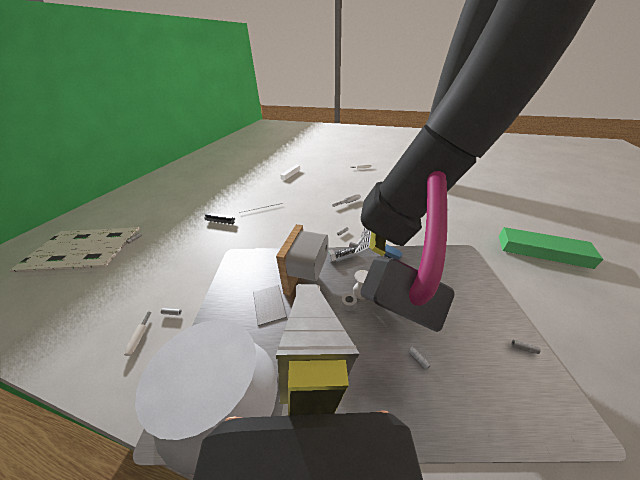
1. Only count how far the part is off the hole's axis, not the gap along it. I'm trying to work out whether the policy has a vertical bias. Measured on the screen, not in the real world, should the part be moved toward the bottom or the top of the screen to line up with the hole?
Bottom
